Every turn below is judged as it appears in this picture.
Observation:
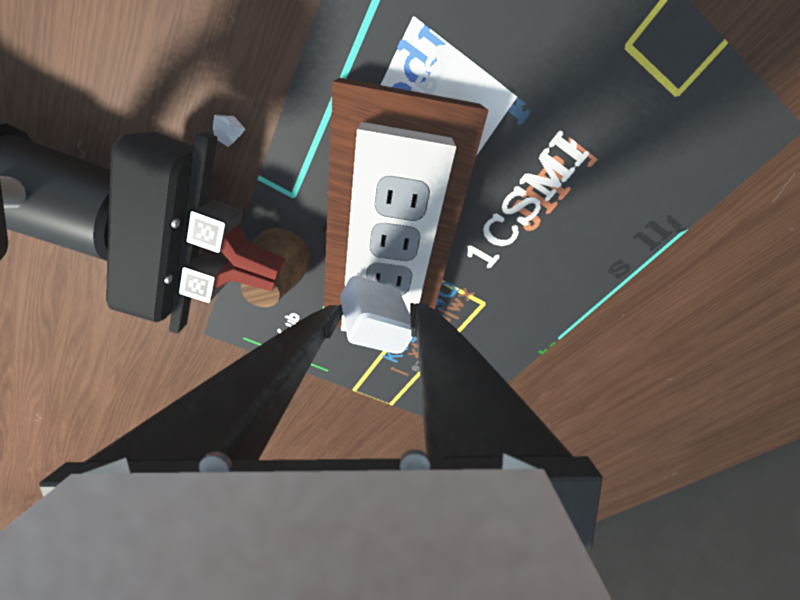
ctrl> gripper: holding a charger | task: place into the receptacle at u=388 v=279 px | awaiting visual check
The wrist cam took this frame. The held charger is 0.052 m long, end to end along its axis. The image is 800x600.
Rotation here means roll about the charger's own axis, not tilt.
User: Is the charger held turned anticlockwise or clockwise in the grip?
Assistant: clockwise
